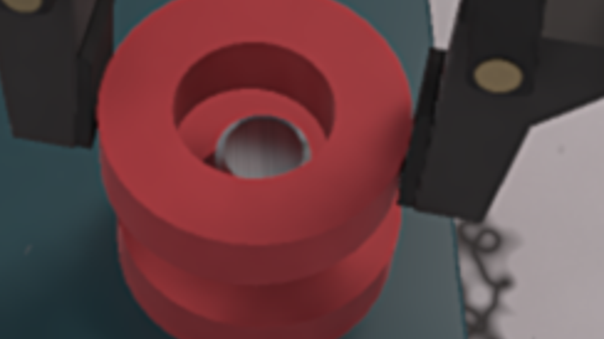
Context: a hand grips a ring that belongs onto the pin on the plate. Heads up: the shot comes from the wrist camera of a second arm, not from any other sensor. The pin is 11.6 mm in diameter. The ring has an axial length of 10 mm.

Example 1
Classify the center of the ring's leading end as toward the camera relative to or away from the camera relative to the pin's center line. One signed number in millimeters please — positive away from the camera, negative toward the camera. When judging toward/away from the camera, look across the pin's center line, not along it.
-1.6
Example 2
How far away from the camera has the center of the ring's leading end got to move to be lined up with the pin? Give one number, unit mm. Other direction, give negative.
1.6
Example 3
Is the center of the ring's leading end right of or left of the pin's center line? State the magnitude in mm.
Left, 1.6 mm
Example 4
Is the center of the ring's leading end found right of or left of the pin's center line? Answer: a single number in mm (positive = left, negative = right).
1.6
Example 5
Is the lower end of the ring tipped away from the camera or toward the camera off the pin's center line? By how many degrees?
0°
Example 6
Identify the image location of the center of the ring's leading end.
[249, 154]
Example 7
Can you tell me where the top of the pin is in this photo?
[263, 150]
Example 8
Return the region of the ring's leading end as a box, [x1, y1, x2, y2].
[101, 32, 401, 285]
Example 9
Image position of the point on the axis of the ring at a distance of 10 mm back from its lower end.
[253, 109]
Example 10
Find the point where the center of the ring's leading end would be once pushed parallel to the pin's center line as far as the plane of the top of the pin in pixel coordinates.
[249, 160]
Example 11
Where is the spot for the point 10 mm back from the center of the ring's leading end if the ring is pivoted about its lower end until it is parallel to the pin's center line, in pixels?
[253, 108]
